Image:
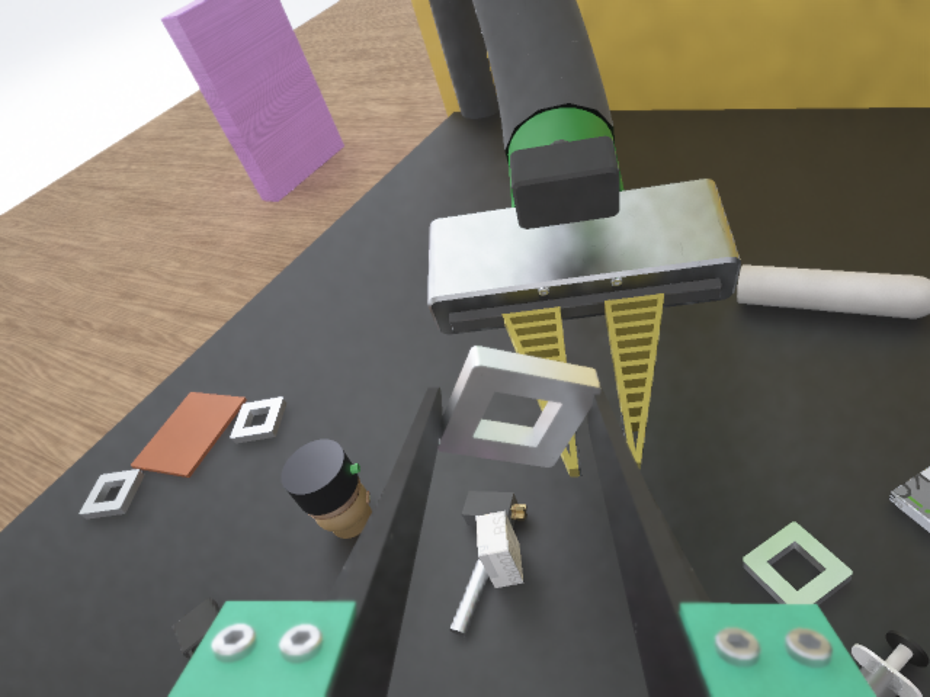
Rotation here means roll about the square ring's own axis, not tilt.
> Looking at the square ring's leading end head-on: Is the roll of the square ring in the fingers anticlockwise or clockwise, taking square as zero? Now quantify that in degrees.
20.4° anticlockwise
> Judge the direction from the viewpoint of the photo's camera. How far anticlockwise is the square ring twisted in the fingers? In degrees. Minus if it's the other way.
-20.4
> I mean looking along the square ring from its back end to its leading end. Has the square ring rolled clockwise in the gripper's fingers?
yes
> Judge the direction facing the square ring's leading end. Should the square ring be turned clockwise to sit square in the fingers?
yes
